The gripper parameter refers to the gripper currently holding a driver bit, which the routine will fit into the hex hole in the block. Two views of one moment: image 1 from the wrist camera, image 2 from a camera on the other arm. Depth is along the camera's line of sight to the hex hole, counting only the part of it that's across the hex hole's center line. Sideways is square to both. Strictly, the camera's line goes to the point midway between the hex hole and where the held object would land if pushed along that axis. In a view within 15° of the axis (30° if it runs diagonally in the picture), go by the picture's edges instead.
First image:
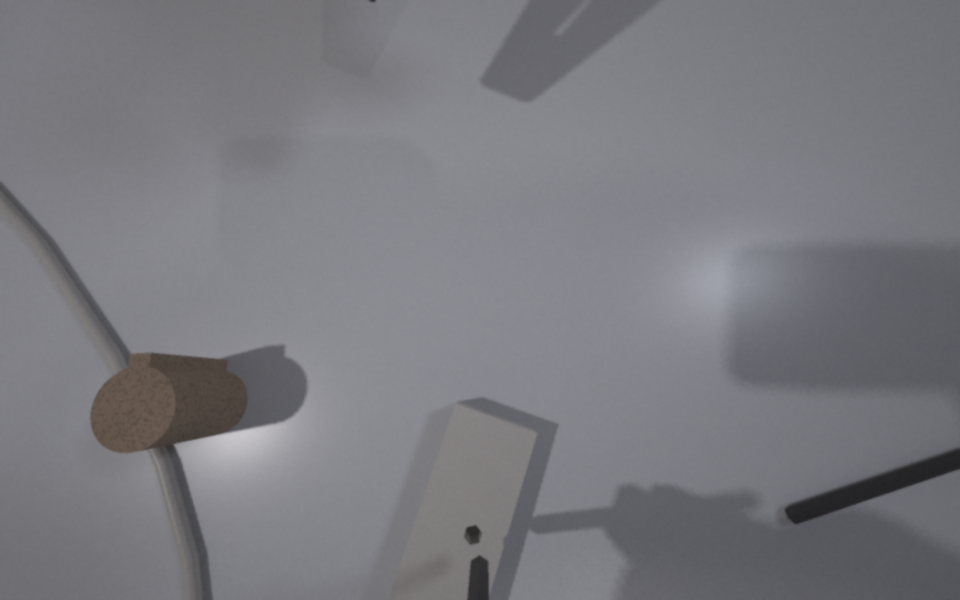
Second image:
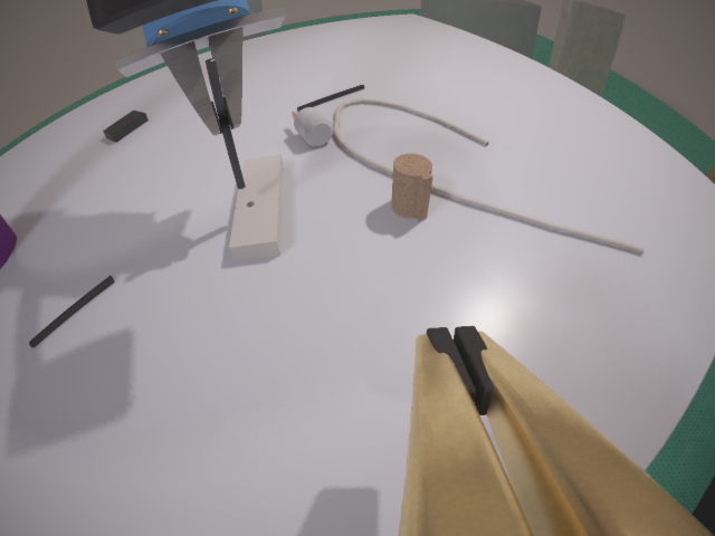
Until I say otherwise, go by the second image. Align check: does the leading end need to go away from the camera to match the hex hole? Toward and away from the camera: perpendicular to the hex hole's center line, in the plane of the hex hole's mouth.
no
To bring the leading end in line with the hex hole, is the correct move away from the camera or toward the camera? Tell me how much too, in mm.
toward, 3 mm
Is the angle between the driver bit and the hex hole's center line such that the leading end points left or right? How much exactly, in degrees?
left, 2 degrees
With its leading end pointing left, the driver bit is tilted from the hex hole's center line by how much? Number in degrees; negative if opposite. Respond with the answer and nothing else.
+2
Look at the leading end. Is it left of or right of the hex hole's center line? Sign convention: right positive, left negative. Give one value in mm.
-2
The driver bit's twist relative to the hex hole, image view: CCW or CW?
CCW
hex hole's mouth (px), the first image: x=473, y=534
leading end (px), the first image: x=479, y=565
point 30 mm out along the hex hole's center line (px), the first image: x=472, y=589
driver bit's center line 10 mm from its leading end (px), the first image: x=478, y=585
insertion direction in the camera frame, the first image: [0.00, 0.21, 0.98]
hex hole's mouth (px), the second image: x=250, y=204
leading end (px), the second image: x=241, y=187
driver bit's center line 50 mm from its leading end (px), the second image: x=221, y=112
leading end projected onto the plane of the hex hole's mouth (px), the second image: x=246, y=202
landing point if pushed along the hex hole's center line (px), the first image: x=478, y=545
